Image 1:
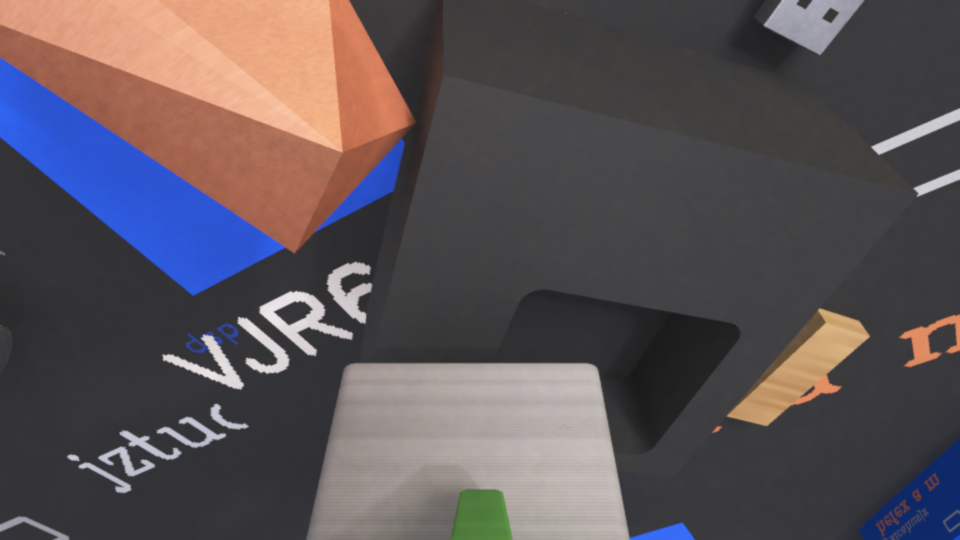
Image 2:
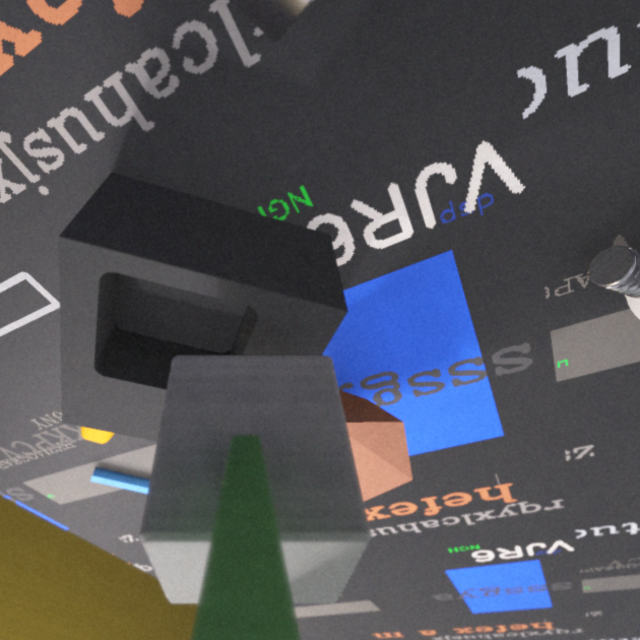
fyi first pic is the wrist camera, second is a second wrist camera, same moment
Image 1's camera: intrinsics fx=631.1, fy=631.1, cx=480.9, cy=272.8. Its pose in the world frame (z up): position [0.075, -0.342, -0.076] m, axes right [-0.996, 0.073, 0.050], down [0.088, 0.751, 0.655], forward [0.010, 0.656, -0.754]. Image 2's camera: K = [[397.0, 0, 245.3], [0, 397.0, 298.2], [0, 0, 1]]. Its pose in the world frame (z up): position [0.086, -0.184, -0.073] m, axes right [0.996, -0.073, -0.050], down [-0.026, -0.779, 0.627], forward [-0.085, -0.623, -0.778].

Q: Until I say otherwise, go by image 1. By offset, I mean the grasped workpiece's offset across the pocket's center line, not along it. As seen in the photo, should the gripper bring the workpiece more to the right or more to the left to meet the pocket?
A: It should bring it more to the right.
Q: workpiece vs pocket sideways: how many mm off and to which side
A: 20.6 mm, left
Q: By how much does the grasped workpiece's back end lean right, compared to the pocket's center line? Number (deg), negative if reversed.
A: -2.7
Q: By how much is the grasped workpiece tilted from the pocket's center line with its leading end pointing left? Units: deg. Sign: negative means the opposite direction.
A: -2.7
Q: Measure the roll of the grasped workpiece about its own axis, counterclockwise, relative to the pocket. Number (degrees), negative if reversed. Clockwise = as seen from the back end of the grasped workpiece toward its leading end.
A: 15.9
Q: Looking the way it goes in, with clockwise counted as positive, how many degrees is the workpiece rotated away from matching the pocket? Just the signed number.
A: -15.9
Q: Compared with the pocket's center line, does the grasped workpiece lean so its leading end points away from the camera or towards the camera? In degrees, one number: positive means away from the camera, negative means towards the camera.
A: 1.4
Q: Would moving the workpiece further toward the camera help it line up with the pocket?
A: No
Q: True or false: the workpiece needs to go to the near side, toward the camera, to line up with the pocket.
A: False
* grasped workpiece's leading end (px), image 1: (472, 435)
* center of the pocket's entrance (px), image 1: (595, 383)
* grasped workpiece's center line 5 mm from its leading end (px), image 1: (471, 464)
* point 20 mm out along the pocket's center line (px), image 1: (620, 490)
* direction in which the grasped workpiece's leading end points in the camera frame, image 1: [0.00, -0.64, 0.77]
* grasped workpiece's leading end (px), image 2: (251, 400)
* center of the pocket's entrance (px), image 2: (170, 344)
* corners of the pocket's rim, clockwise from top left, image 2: (99, 268), (261, 309), (223, 402), (93, 374)
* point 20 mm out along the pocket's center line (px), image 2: (151, 410)
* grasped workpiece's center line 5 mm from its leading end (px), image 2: (251, 418)
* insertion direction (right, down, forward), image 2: [0.05, -0.63, 0.78]
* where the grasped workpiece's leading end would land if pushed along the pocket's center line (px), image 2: (253, 360)
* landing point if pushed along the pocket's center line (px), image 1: (469, 369)
